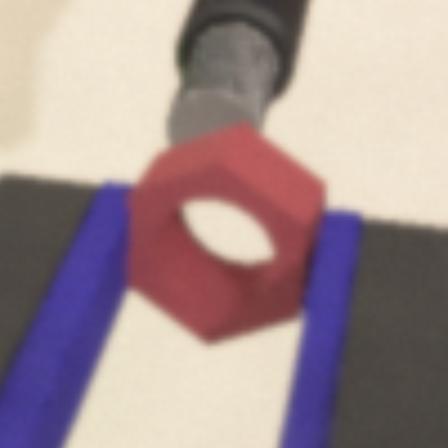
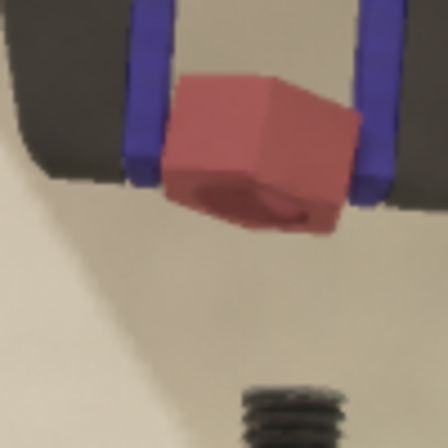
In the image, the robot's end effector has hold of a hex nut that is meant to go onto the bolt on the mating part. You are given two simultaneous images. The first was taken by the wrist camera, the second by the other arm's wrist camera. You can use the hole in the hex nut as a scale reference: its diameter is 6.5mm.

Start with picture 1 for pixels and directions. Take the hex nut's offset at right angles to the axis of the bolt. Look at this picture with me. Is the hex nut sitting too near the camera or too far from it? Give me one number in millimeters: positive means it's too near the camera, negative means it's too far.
+1 mm
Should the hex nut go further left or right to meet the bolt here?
left
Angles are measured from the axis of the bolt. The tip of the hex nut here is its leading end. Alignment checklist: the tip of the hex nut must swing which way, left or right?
left
